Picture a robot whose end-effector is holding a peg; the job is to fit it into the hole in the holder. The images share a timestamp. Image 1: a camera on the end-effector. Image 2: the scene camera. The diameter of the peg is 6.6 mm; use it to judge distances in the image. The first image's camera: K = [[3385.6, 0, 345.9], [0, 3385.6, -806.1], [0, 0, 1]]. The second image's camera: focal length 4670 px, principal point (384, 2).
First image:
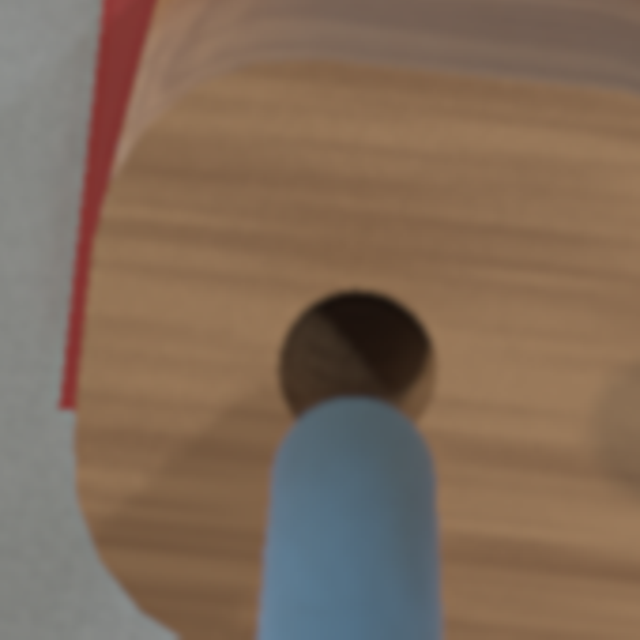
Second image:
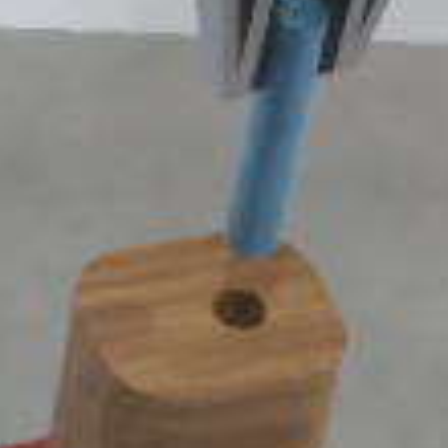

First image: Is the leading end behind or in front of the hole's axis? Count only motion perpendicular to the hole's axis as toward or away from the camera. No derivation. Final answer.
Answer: Behind
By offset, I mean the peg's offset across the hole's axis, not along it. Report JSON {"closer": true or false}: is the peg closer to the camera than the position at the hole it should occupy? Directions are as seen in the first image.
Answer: {"closer": false}
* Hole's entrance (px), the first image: (357, 369)
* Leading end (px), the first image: (354, 480)
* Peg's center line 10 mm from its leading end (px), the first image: (352, 579)
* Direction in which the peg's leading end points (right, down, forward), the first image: [0.01, 0.01, 1.00]
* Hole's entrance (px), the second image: (239, 309)
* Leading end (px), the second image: (250, 239)
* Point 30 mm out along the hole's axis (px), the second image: (277, 127)
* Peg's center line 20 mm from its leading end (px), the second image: (277, 117)
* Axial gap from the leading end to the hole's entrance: 11.0 mm
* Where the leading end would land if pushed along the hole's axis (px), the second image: (236, 304)
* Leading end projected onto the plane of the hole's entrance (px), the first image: (355, 386)
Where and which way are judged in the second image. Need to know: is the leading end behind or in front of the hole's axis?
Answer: Behind
